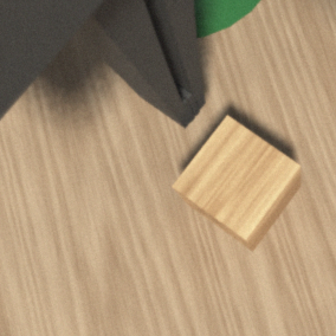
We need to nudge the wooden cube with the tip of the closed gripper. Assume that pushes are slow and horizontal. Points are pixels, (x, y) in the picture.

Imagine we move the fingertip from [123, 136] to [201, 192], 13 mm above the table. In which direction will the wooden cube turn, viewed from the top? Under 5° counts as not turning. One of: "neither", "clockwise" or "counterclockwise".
counterclockwise
